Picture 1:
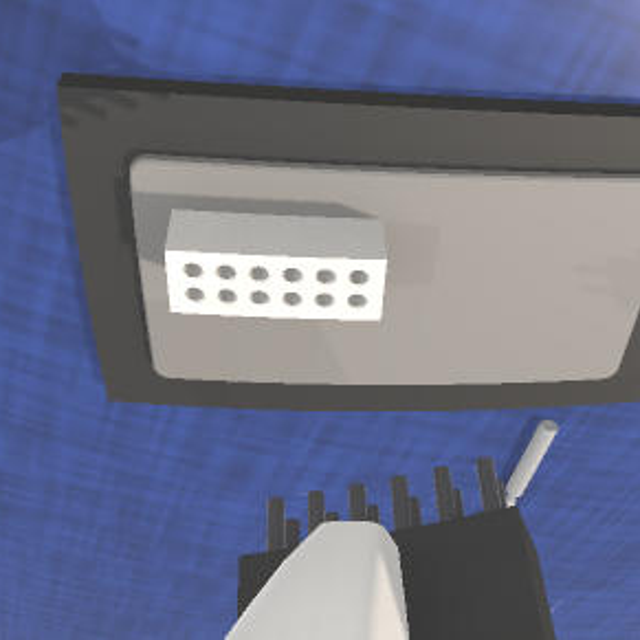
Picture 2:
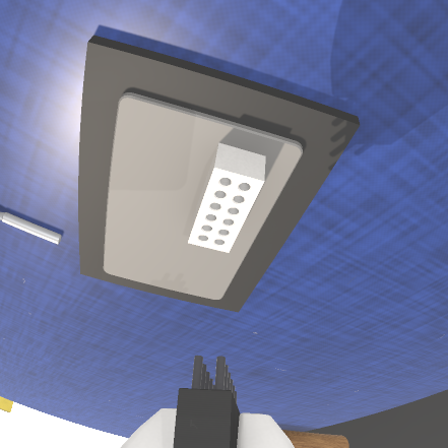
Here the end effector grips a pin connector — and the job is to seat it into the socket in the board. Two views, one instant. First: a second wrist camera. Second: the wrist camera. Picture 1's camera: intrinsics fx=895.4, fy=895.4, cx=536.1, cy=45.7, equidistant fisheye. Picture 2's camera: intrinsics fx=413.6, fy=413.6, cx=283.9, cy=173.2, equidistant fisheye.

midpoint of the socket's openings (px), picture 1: (275, 287)
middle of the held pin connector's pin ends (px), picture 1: (384, 494)
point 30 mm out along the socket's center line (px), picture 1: (273, 447)
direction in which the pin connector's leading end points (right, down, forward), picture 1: [-0.17, -0.47, 0.86]
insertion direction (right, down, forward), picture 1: [-0.20, -0.48, 0.85]
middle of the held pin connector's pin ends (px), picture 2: (217, 376)
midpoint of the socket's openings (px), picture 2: (222, 215)
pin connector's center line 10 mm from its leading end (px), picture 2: (215, 413)
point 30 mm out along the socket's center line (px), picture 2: (210, 312)
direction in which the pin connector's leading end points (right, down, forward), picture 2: [-0.02, -0.67, 0.74]
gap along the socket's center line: 41 mm
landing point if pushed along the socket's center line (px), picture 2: (229, 246)
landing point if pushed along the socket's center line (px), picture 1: (362, 262)
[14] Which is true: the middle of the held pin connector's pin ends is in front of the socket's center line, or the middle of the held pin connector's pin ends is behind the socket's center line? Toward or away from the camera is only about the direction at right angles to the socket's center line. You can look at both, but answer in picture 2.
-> behind
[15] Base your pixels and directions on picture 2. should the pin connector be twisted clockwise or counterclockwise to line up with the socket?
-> clockwise
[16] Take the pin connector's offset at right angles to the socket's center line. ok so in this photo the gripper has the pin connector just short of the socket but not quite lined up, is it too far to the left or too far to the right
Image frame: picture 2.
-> too far to the right
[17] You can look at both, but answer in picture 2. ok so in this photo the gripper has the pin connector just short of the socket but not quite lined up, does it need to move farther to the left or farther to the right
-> farther to the left
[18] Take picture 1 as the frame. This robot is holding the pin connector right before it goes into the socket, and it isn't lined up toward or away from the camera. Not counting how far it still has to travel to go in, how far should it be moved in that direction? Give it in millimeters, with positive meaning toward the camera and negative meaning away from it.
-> -5 mm
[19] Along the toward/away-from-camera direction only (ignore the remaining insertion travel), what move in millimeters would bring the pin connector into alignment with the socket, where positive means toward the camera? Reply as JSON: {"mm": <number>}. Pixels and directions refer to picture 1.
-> {"mm": -5}
